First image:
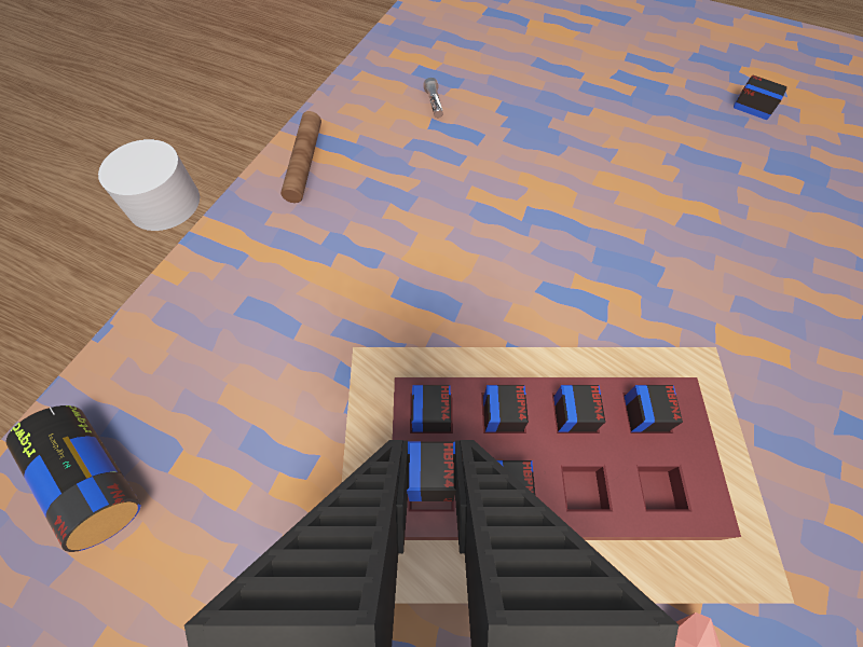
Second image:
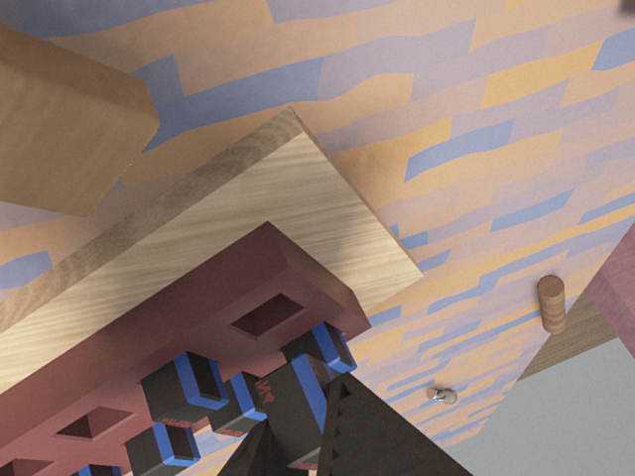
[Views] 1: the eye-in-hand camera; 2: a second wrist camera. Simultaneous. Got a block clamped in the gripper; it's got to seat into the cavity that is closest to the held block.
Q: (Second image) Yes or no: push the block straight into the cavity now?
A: Yes. It's lined up and straight, so guide it straight in.
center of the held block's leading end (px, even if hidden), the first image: [431, 478]
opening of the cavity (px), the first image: [431, 487]
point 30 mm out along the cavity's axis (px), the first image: [431, 469]
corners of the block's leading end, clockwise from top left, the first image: [412, 459], [450, 459], [451, 499], [411, 499]
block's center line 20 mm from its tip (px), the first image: [431, 465]
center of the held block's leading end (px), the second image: [291, 371]
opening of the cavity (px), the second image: [268, 317]
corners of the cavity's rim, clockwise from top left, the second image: [229, 326], [280, 294], [305, 310], [258, 339]
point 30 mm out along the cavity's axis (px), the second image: [315, 427]
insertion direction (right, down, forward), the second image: [-0.39, -0.77, 0.50]
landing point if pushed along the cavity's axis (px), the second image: [268, 318]
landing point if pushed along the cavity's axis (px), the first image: [431, 487]
